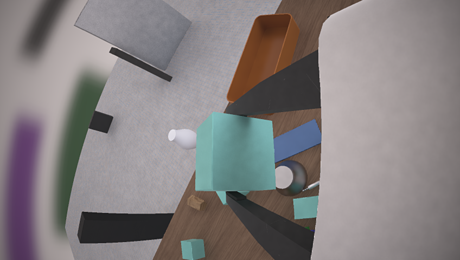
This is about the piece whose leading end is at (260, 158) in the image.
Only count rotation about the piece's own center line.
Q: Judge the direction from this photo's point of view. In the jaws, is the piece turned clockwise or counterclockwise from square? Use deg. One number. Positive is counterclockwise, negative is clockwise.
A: 16
